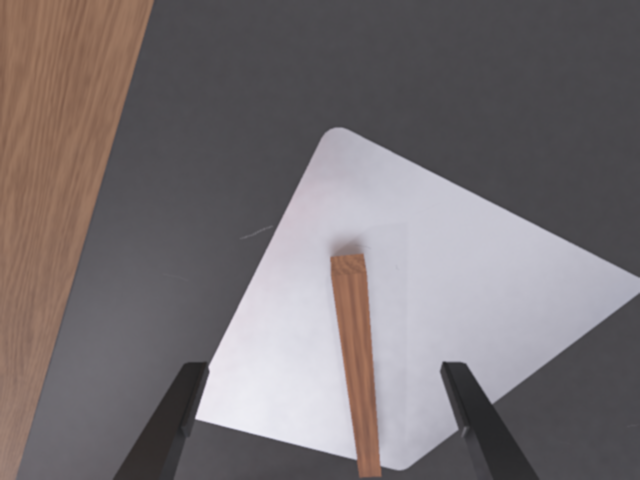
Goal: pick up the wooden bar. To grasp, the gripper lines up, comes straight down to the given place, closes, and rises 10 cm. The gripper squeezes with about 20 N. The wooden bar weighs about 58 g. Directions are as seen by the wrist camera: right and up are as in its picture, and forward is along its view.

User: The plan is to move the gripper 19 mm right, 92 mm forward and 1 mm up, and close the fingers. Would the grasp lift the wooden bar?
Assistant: Yes.
